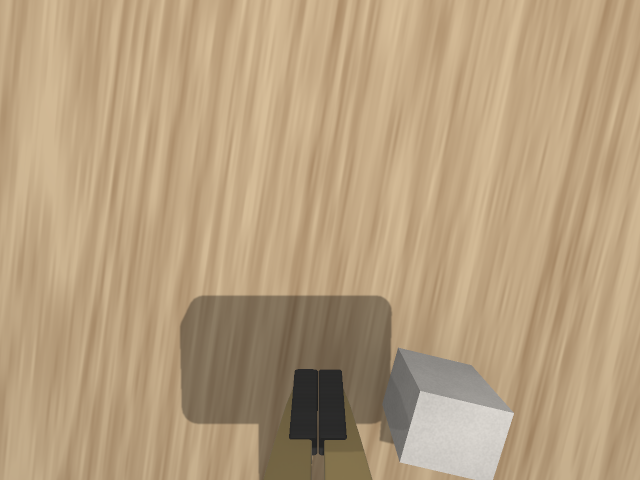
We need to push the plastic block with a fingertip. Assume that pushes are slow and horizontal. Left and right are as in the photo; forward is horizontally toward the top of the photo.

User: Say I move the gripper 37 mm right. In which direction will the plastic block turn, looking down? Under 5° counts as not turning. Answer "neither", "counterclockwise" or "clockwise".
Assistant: clockwise
